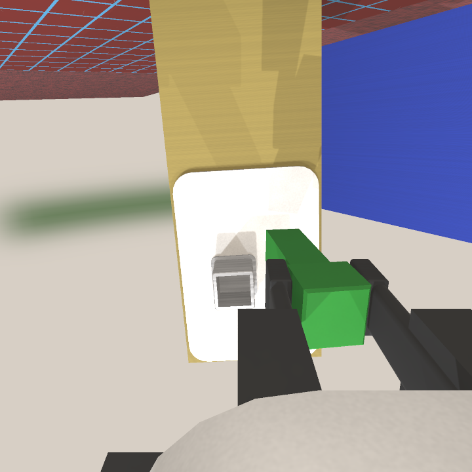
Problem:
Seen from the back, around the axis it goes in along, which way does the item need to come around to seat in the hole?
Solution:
Counterclockwise
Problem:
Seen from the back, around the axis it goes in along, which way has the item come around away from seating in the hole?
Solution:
Clockwise
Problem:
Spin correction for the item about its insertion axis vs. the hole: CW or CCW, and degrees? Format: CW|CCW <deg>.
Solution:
CCW 3
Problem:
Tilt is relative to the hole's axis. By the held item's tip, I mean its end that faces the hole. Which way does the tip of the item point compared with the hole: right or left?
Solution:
Left
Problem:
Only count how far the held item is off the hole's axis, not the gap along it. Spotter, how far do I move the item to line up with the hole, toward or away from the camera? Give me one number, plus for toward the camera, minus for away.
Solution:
-23.8 mm
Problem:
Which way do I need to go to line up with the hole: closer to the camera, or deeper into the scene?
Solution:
Deeper into the scene.
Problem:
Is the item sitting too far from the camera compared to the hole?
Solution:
No
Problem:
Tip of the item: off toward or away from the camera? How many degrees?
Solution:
Toward, 4°
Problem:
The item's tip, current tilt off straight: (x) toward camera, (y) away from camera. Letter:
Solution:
x
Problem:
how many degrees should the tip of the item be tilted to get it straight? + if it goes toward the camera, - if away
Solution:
-4°
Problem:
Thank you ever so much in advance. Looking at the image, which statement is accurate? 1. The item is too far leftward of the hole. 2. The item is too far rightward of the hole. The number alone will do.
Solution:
2
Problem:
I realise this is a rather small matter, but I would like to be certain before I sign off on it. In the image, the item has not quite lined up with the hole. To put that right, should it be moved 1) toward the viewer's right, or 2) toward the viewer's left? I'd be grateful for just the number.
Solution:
2
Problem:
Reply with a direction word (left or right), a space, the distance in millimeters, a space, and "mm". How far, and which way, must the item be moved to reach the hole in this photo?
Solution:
left 27.3 mm
